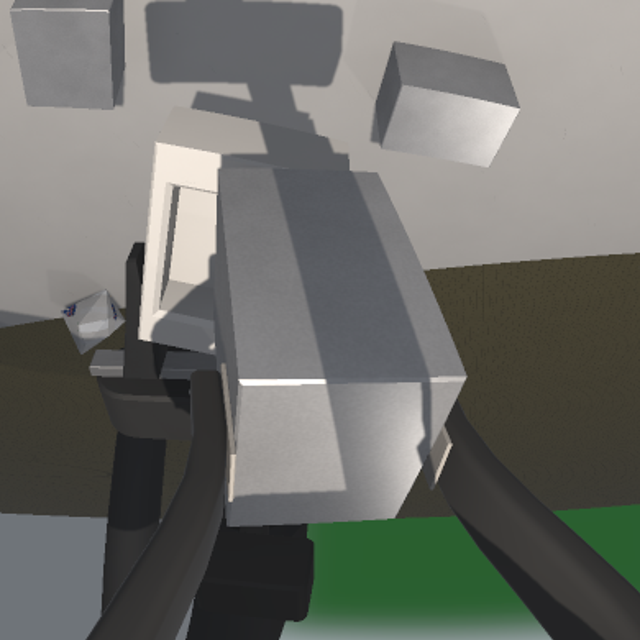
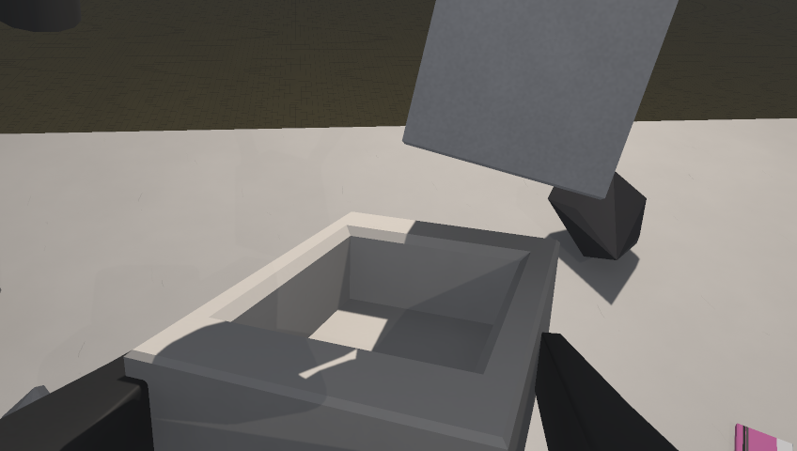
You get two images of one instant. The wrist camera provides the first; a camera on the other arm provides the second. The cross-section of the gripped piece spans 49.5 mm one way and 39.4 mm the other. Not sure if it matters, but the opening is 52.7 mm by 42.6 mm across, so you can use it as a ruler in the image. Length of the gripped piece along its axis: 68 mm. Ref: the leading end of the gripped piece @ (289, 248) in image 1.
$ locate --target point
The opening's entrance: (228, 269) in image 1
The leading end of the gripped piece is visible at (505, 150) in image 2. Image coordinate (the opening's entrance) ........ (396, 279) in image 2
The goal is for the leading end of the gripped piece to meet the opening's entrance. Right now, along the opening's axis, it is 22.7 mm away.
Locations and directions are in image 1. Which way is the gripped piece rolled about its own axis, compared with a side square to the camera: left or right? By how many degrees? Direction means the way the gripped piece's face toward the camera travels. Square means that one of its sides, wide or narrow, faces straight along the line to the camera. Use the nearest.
right, 16 degrees
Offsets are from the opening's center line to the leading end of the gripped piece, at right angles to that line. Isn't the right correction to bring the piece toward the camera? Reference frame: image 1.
No
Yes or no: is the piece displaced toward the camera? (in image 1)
Yes
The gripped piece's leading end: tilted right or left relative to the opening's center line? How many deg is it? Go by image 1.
left, 11 degrees
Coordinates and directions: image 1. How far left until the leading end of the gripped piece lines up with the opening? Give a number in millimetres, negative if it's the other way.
16.6
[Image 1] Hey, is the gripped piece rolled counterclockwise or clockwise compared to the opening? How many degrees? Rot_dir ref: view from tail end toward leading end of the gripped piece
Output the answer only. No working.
counterclockwise, 7 degrees
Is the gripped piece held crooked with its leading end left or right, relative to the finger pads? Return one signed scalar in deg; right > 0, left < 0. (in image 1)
1
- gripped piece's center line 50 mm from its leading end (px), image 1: (319, 392)
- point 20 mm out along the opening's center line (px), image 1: (219, 310)
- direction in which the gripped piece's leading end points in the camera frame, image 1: [-0.03, -0.77, 0.64]
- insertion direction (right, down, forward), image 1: [0.17, -0.76, 0.63]
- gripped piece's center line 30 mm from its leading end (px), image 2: (546, 14)
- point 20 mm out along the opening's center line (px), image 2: (399, 181)
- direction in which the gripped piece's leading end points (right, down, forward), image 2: [-0.24, 0.92, 0.32]
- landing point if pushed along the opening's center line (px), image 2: (496, 243)
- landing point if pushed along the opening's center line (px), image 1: (294, 203)
